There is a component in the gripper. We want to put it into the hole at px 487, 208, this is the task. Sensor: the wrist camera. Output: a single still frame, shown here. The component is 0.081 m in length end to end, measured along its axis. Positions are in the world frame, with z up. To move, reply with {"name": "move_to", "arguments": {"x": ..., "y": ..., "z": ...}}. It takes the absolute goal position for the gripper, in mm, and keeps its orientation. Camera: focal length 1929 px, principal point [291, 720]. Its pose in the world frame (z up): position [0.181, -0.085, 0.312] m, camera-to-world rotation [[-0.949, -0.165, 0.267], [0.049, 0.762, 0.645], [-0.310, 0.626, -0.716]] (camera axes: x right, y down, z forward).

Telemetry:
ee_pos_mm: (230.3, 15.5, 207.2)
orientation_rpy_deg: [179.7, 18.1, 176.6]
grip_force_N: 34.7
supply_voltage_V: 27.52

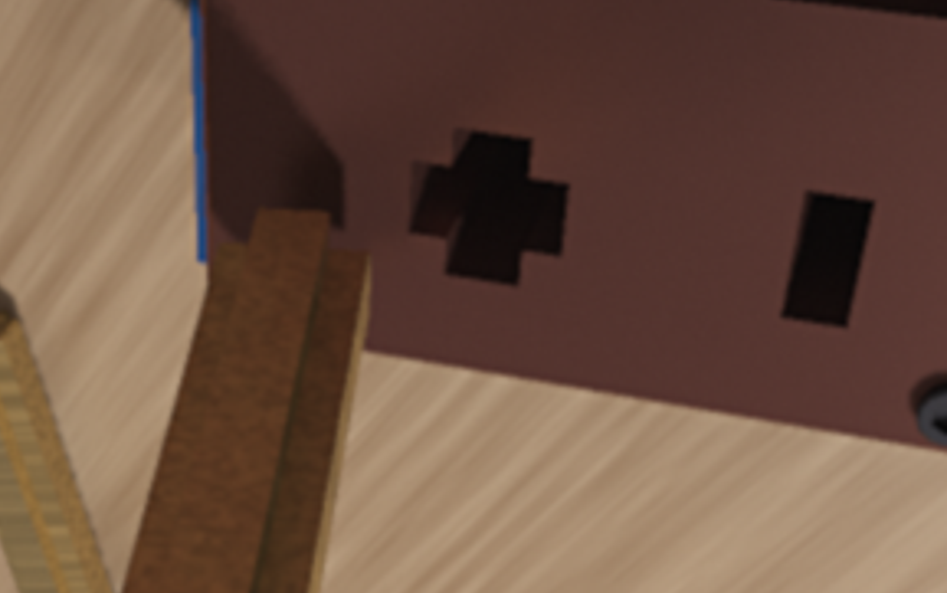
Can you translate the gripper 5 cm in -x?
{"name": "move_to", "arguments": {"x": 180.3, "y": 15.5, "z": 207.2}}
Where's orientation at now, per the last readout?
[179.7, 18.1, 176.6]
